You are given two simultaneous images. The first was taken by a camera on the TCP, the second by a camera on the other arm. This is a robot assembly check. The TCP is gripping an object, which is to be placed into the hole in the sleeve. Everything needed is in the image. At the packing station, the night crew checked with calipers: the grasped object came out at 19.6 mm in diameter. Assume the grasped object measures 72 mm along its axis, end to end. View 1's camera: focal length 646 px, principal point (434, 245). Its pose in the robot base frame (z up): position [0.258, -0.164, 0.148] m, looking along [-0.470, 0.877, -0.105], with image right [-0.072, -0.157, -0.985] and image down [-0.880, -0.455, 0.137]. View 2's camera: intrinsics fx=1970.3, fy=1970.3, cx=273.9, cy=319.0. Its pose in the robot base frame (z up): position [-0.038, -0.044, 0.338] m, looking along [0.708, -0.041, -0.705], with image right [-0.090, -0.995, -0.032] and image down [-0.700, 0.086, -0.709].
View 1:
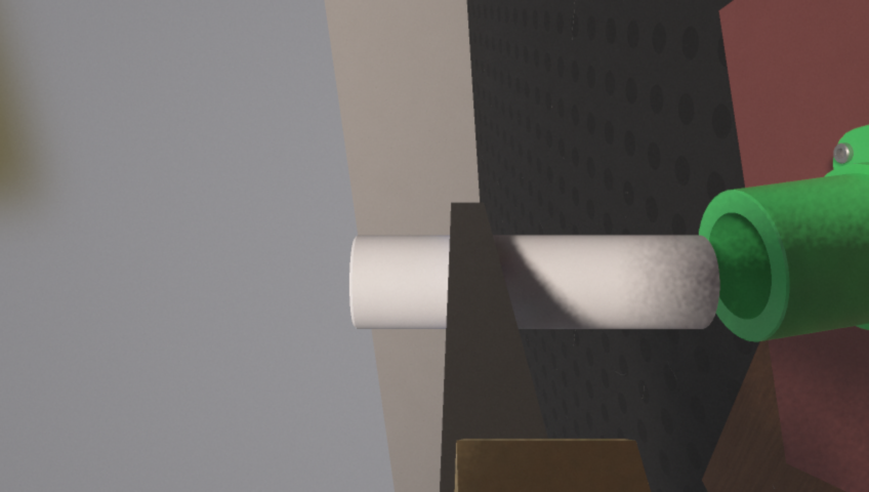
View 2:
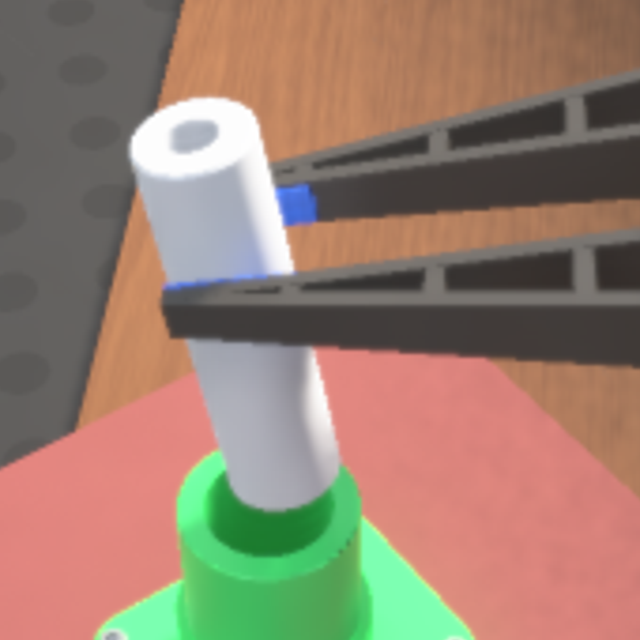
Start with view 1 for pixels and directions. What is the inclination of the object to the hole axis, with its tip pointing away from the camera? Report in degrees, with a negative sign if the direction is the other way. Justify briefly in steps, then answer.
If it were straight, the object would be seen about 62° from end-on
It's seen about 68° from end-on
Its back end leans 68 - 62 = 6° further from the camera, so its tip points nearer to the camera
=> -6
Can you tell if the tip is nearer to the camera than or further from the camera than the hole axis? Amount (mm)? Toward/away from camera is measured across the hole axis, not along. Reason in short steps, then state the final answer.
View 1: tip at (699, 281), hole at (737, 265)
View 2: tip at (284, 467), hole at (268, 505)
Let g be the gap along the axis, d the offset away from view 1's camera, and s the offset downward in view 1
s ≈ 2.1 mm
In view 1 it looks 7.7 mm out along the axis: 0.86 g + 0.51 d = 7.7
In view 2 it looks 6.3 mm out along the axis: 0.64 g - 0.46 d - 0.61 s = 6.3
Solving: g = 10.3 mm, d = -2.2 mm
=> Nearer, 2.2 mm
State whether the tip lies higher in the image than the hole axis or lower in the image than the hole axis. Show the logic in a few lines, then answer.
Tip at (699, 281), hole at (737, 265)
Gap along the axis ≈ 10.3 mm
Pushed straight in, it lands at (745, 274)
Its miss has a component of 10.1 px toward the bottom of the picture
Scale that way ≈ 4.73 px/mm
Offset = 10.1 / 4.73 = 2.1 mm
=> Lower
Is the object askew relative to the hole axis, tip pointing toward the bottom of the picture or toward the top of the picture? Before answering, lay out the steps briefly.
Tip at (699, 281)
50 mm back along its center line: (460, 281)
If it were straight, that would be at (465, 317)
The difference has a component of 36.3 px toward the top of the picture
At about 4.89 px/mm, that's 36.3 / 4.89 = 7.4 mm
Its back end leans asin(7.4 / 50) = 9° that way, so its tip points toward the bottom of the picture
=> Down
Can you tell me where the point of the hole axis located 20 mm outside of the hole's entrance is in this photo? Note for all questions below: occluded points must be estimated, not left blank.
(648, 279)
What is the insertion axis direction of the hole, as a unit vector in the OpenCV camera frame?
[0.98, -0.14, 0.11]
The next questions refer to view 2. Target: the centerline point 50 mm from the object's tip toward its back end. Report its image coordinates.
(223, 248)
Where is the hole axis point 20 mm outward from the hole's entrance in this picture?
(264, 429)
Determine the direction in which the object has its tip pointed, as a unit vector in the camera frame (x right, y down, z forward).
[0.19, 0.73, 0.65]
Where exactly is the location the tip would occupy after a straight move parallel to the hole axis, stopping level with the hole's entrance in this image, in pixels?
(286, 506)
